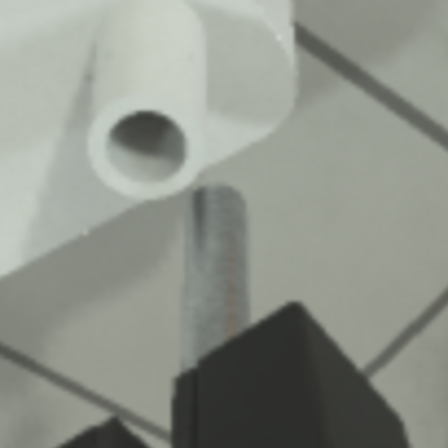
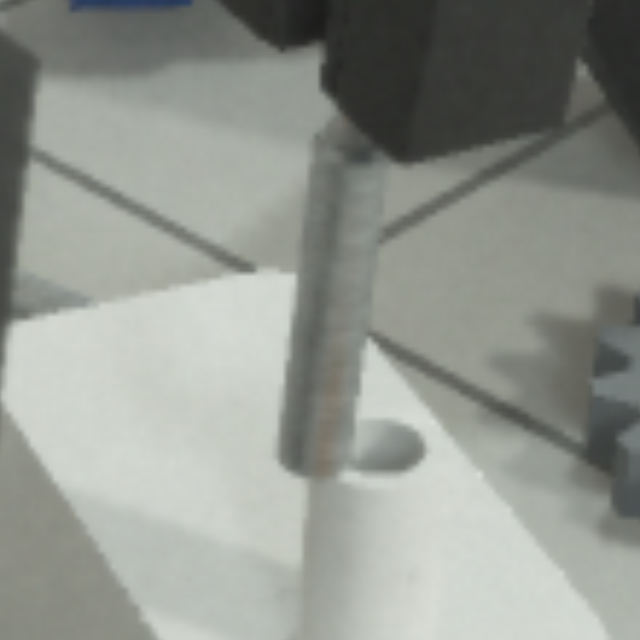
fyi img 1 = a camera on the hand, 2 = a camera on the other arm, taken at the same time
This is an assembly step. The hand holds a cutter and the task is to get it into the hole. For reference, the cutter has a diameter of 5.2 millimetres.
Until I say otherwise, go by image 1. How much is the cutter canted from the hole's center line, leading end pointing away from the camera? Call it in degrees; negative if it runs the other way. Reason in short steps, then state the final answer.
If it were straight, the cutter would be seen about 34° from end-on
It's seen about 32° from end-on
Its tail end leans 34 - 32 = 2° toward the camera, so its leading end points away from the camera
So: +2
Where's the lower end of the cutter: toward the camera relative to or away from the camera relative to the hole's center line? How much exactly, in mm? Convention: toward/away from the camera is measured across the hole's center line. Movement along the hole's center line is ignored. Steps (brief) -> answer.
Image 1: leading end at (216, 207), hole at (146, 148)
Image 2: leading end at (312, 462), hole at (378, 446)
Let g be the gap along the axis, d the offset away from image 1's camera, and s the offset to the right in image 1
s ≈ 6.0 mm
In image 1 it looks 4.5 mm out along the axis: 0.54 g + 0.84 d - 0.04 s = 4.5
In image 2 it looks -1.4 mm out along the axis: 0.81 g + 0.04 d - 0.58 s = -1.4
Solving: g = 2.4 mm, d = 4.1 mm
So: Away, 4.1 mm
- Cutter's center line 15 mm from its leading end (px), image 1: (216, 313)
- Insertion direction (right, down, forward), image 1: [0.00, -0.75, 0.66]
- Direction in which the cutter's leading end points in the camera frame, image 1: [0.01, -0.72, 0.69]
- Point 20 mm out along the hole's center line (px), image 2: (396, 208)
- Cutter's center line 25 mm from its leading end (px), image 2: (350, 156)
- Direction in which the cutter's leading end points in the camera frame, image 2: [-0.12, 0.88, 0.46]
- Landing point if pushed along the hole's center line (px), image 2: (310, 489)
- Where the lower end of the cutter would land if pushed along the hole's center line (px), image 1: (216, 191)
